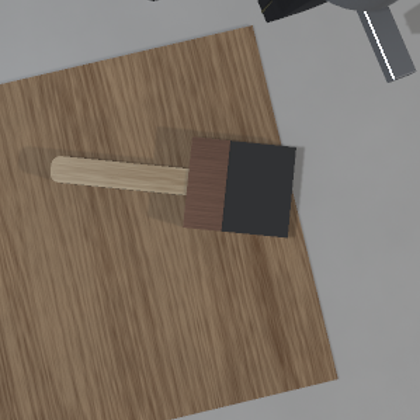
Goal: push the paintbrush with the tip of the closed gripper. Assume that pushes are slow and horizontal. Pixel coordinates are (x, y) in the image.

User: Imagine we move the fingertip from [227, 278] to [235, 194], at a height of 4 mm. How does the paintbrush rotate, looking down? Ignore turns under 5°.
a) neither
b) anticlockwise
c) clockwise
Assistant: b
